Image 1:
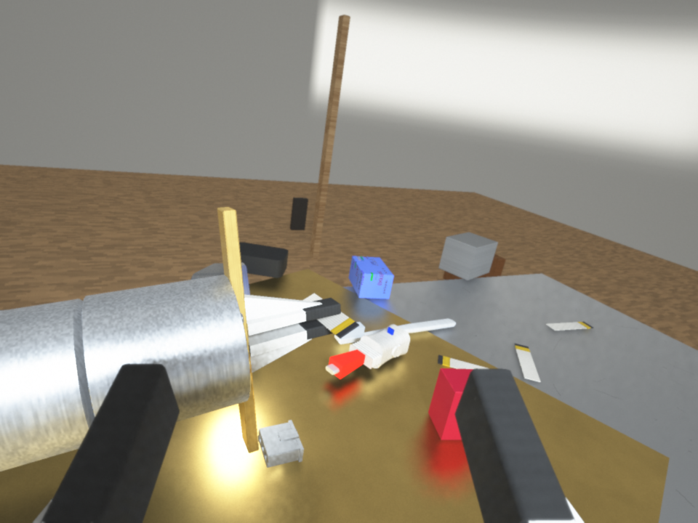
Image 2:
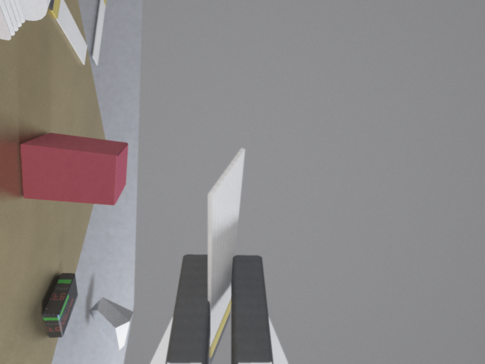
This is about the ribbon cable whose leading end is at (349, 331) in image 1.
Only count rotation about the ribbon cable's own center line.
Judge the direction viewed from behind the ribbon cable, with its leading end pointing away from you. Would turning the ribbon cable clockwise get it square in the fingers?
No

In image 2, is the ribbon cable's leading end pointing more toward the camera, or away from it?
Away

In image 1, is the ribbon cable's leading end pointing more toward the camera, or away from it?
Toward
